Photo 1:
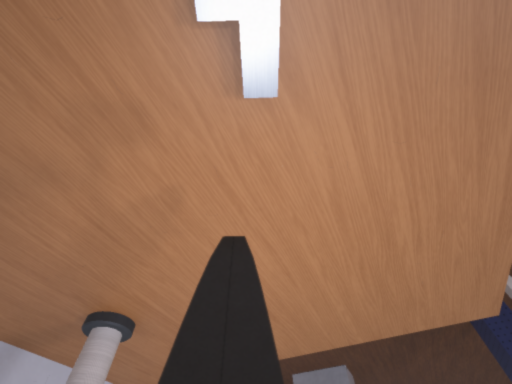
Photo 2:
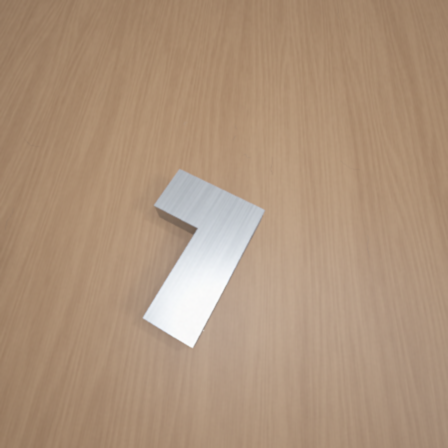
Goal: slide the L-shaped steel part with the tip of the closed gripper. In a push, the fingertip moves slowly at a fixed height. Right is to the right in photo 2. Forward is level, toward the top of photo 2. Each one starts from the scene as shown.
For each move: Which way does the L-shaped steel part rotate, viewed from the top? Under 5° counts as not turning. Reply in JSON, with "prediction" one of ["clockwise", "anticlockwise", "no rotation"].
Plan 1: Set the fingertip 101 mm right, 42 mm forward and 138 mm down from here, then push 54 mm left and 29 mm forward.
{"prediction": "no rotation"}
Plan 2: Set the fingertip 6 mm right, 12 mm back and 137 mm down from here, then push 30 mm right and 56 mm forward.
{"prediction": "no rotation"}
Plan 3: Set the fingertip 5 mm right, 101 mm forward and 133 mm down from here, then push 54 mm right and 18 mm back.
{"prediction": "clockwise"}
